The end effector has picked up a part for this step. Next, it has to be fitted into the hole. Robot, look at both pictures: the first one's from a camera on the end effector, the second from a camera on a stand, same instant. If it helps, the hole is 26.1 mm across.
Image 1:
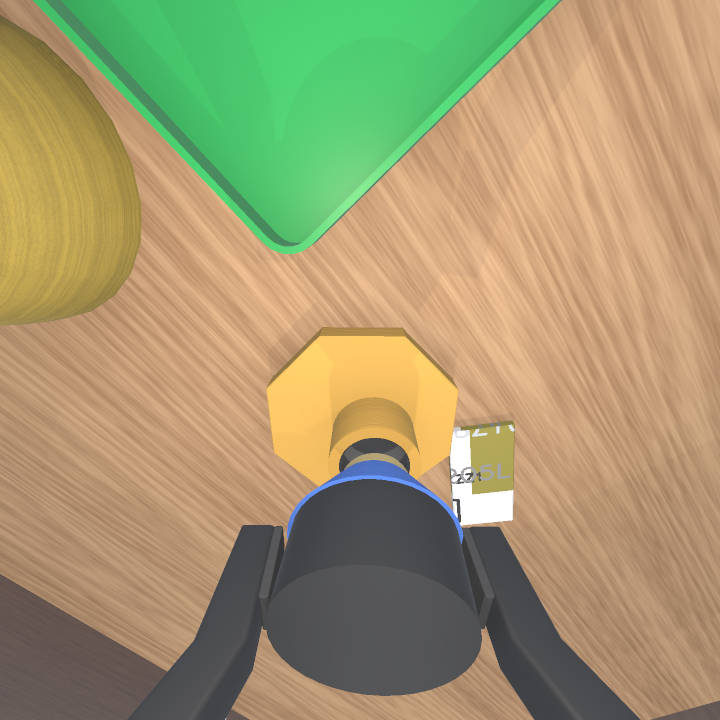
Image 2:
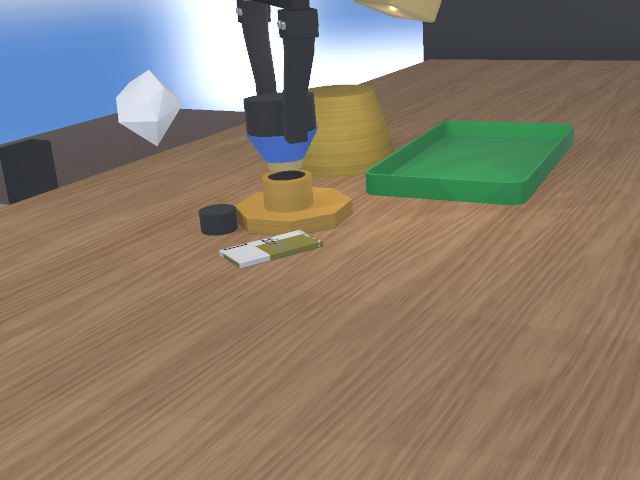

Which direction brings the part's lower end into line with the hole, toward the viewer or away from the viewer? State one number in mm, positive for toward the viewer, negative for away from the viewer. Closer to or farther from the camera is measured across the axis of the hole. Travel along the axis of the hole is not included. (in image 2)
0
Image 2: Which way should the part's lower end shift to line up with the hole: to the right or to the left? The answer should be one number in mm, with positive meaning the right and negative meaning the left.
0
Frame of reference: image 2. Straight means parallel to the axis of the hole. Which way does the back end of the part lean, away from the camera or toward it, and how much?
Away from the camera, 3 degrees.
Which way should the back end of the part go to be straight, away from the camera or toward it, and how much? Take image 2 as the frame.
Toward the camera, 3 degrees.
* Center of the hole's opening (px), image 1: [374, 467]
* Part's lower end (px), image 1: [375, 479]
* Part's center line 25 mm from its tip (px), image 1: [373, 538]
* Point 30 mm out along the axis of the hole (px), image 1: [377, 535]
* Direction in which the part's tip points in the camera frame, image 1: [0.07, -0.39, 0.92]
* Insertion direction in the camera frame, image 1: [0.02, -0.40, 0.92]
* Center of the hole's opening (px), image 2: [286, 175]
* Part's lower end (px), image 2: [285, 167]
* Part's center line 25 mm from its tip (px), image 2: [282, 133]
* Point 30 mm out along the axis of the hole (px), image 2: [283, 134]
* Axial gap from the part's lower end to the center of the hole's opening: 6 mm
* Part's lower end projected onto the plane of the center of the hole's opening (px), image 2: [286, 175]
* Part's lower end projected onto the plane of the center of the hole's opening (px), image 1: [375, 467]
